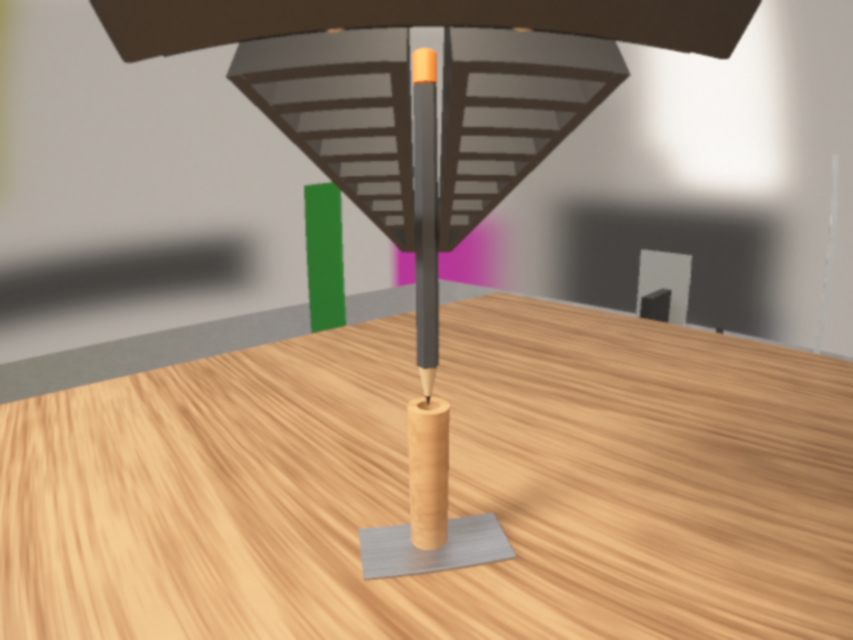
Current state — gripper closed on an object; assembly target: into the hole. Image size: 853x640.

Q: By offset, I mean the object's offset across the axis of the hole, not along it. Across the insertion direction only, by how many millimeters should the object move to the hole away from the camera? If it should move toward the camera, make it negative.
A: +12 mm
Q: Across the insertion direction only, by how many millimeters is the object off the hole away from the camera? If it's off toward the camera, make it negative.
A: -12 mm
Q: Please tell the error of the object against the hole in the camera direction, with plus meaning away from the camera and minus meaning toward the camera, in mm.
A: -12 mm
